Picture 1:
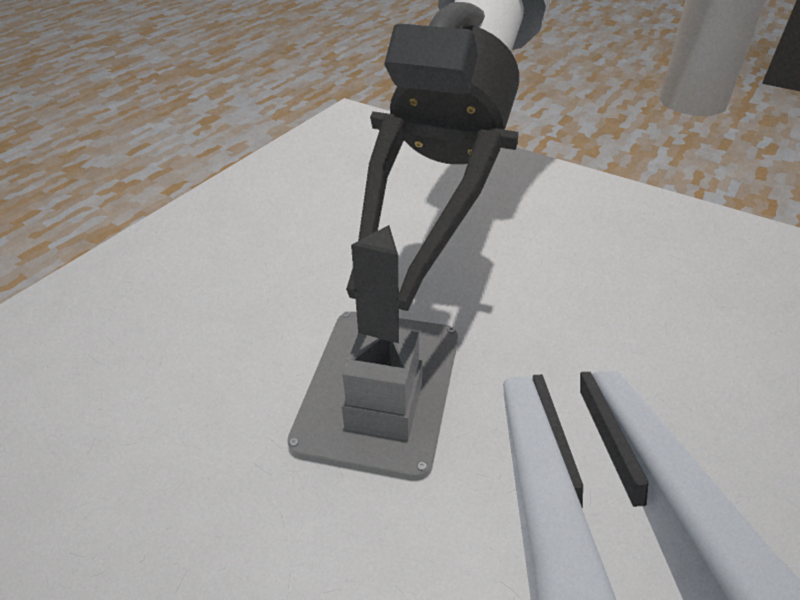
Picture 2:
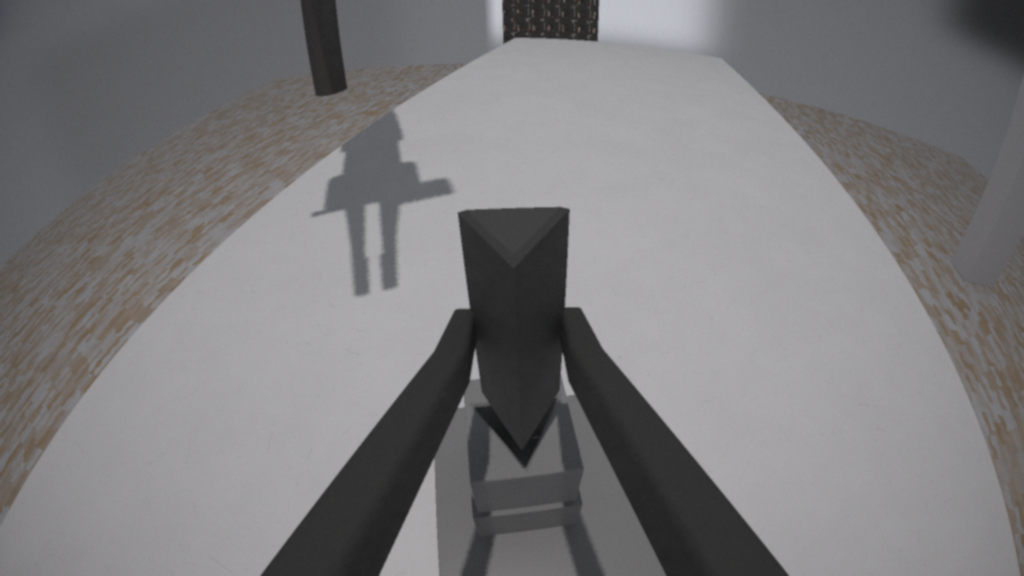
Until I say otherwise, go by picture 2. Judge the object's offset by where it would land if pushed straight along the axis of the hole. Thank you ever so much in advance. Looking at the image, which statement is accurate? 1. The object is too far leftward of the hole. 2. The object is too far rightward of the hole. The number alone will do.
2
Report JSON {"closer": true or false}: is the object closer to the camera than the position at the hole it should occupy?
{"closer": true}
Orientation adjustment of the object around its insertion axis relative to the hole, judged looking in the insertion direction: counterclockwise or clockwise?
counterclockwise
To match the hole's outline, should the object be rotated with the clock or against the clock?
against
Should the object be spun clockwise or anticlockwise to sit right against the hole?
anticlockwise
